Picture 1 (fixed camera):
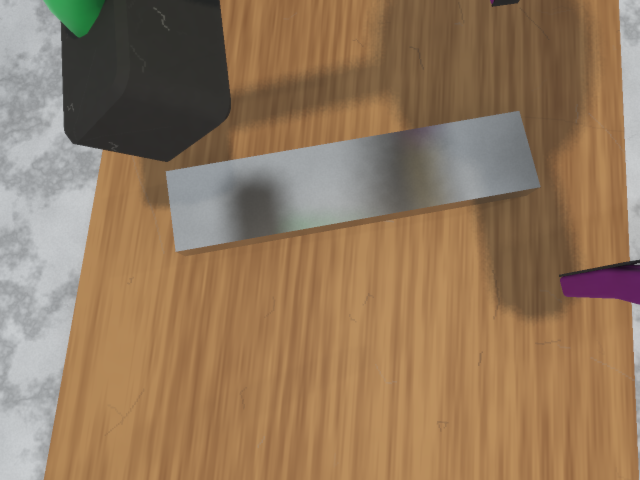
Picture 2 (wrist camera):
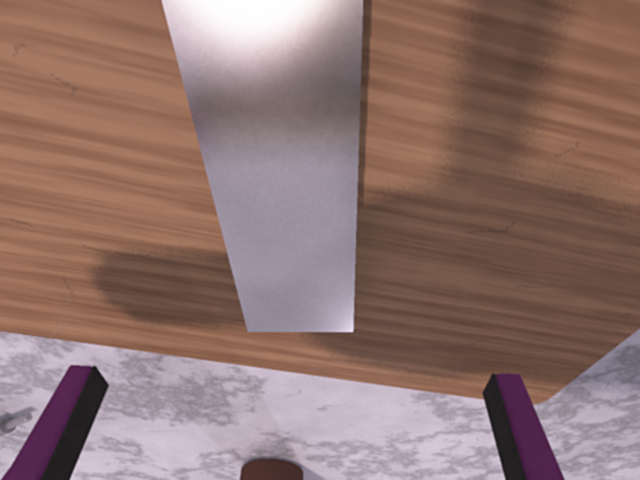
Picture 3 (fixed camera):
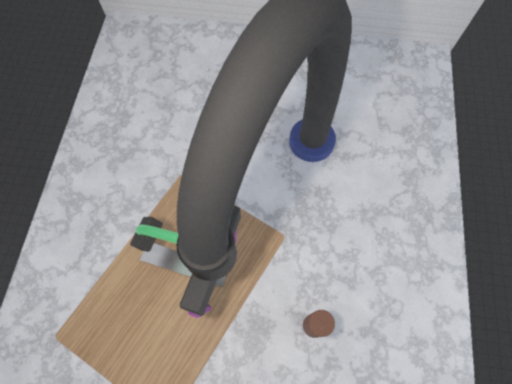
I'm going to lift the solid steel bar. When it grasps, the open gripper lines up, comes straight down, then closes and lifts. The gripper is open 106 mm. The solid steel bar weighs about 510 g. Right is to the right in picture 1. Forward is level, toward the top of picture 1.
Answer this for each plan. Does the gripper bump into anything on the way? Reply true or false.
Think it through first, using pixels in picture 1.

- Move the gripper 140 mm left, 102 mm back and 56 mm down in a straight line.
Path of the gripper's tip: (536, 131) to (188, 395)
Height above the table: 33 mm to -23 mm
After 87 mm, a finger hits the solid steel bar at (345, 141).
Answer: true
